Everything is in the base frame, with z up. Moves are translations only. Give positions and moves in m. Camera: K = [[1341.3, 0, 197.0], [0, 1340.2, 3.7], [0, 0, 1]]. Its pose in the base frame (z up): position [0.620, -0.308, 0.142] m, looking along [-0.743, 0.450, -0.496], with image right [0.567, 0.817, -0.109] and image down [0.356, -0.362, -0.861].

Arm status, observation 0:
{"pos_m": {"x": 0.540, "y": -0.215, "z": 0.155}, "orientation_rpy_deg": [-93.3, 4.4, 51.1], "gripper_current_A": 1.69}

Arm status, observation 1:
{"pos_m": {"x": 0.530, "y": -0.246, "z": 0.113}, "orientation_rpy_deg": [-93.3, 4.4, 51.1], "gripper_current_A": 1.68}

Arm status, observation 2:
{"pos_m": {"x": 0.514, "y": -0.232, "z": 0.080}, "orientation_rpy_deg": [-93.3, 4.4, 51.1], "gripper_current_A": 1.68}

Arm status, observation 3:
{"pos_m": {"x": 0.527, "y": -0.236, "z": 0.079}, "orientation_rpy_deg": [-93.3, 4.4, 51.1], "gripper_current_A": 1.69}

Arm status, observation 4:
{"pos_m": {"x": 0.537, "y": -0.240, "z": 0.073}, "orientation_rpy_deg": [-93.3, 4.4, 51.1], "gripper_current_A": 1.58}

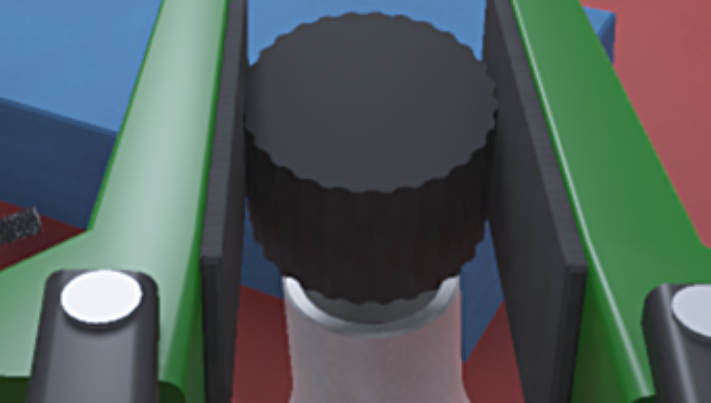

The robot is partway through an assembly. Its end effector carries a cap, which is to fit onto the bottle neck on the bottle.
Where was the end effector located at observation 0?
{"x": 0.540, "y": -0.215, "z": 0.155}
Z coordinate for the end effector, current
0.073
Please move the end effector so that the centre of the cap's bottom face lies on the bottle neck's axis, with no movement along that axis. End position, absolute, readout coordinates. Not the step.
{"x": 0.537, "y": -0.240, "z": 0.073}
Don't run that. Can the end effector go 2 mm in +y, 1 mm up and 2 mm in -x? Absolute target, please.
{"x": 0.535, "y": -0.238, "z": 0.074}
